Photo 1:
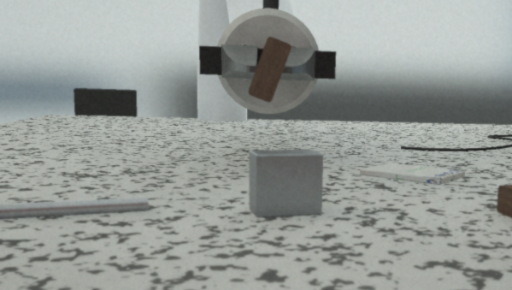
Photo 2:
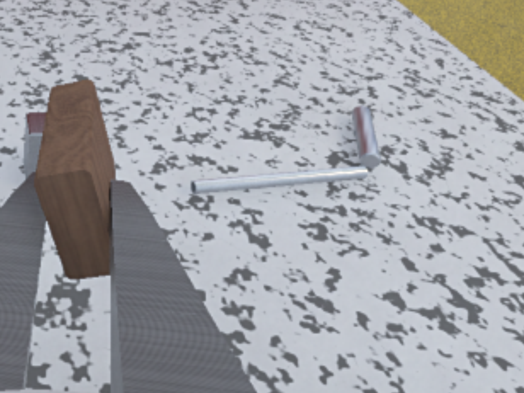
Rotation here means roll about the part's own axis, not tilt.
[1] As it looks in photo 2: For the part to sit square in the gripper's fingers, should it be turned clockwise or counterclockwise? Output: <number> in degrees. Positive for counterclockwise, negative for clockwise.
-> -19
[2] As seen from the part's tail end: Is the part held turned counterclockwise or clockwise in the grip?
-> counterclockwise
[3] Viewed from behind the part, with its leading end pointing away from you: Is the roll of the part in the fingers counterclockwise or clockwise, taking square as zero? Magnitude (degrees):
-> counterclockwise, 19°
